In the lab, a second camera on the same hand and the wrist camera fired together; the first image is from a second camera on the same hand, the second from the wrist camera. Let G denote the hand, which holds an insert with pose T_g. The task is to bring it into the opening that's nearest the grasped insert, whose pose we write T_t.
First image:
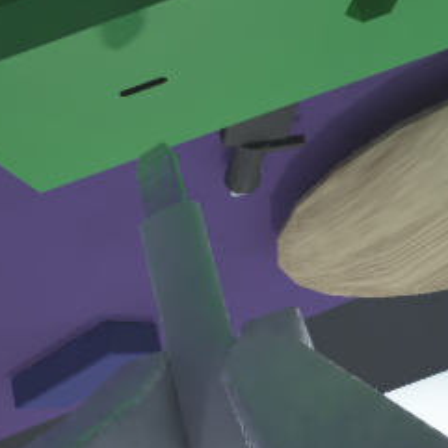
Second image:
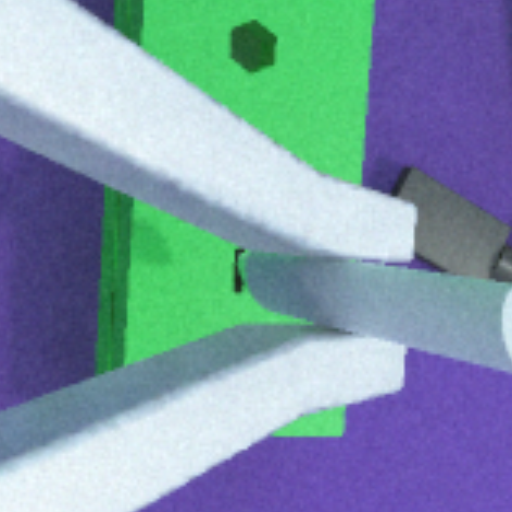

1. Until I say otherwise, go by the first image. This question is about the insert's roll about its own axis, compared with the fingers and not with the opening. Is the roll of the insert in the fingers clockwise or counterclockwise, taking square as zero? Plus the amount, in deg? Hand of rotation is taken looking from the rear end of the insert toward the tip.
counterclockwise, 23°

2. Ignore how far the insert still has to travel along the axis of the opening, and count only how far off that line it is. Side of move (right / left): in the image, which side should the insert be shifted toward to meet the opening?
Right

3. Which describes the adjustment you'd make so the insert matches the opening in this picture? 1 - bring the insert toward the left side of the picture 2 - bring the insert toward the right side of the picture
2

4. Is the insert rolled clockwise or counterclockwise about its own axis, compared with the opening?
counterclockwise

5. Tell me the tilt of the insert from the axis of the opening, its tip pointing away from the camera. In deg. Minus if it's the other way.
0

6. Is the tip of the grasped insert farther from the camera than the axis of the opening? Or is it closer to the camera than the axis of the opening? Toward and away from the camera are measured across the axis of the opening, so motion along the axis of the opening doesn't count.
closer

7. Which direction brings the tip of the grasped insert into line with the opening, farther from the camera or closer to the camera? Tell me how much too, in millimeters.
farther, 2.3 mm
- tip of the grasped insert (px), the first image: (152, 150)
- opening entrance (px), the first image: (143, 86)
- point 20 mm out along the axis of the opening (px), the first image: (181, 240)
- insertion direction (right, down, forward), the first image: [-0.29, -0.90, 0.32]
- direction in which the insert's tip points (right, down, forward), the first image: [-0.29, -0.90, 0.32]
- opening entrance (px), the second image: (239, 270)
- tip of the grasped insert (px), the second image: (244, 275)
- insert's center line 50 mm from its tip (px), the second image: (411, 308)
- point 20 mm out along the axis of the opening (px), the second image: (292, 281)
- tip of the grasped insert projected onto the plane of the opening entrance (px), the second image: (220, 270)
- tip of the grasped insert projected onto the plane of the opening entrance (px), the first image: (134, 77)
